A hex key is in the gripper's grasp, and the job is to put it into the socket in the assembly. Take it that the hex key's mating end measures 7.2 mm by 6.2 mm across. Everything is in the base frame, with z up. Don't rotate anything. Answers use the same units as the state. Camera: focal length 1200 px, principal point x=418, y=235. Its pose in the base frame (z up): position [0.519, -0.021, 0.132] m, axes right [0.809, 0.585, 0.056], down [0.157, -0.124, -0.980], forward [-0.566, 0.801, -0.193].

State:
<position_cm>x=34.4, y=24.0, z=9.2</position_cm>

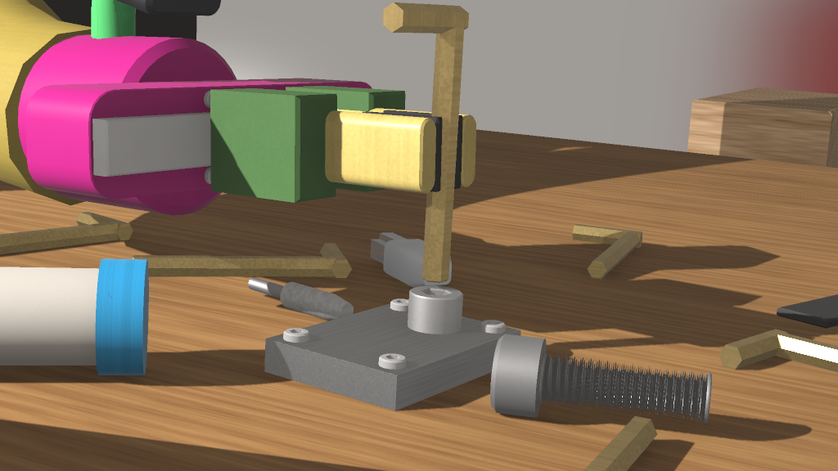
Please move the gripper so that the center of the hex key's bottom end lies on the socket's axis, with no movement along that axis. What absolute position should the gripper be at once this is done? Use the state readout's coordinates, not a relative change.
x=34.7, y=23.7, z=9.2

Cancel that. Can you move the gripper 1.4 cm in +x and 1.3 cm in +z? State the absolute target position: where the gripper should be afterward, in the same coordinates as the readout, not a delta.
x=35.8, y=24.0, z=10.5
